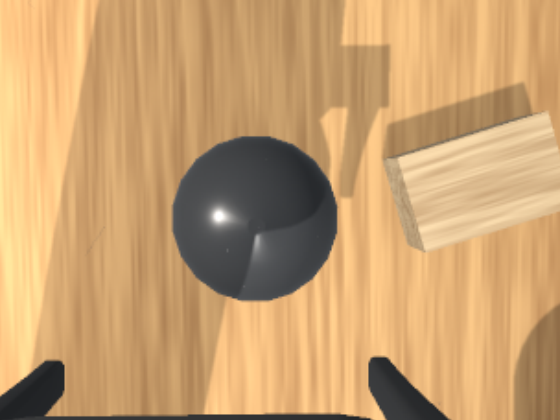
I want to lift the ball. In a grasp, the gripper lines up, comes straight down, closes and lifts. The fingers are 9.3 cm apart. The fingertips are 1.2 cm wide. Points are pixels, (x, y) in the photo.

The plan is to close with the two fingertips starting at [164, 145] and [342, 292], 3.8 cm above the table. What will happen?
It's held firmly, and lifts cleanly.
